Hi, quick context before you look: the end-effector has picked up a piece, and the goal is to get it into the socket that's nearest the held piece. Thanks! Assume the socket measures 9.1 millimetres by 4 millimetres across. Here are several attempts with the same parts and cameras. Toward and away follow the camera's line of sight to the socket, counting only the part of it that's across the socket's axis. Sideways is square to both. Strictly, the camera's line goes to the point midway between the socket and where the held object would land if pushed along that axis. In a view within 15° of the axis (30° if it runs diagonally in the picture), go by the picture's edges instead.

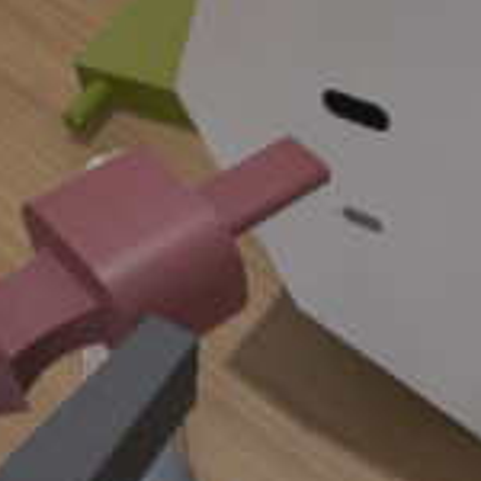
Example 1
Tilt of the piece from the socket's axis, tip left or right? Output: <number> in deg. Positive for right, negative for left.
17.2

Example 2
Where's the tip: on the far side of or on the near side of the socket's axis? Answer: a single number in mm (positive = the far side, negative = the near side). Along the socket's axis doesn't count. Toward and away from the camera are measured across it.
-4.2

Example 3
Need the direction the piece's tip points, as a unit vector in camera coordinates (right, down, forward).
[0.74, -0.49, 0.46]

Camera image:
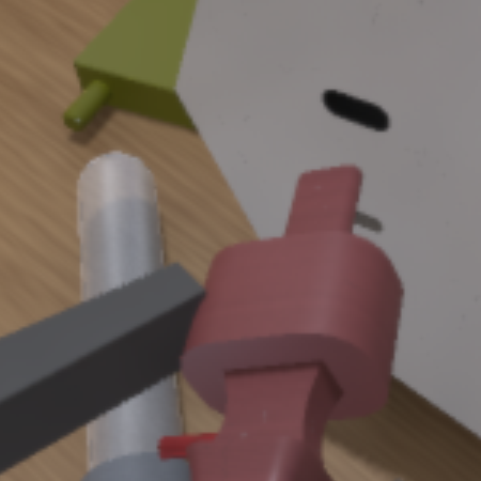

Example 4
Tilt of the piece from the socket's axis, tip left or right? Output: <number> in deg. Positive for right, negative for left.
-18.7

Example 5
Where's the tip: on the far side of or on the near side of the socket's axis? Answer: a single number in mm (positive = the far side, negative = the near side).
0.7

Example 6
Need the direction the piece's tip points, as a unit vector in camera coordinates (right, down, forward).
[0.12, -0.75, 0.65]
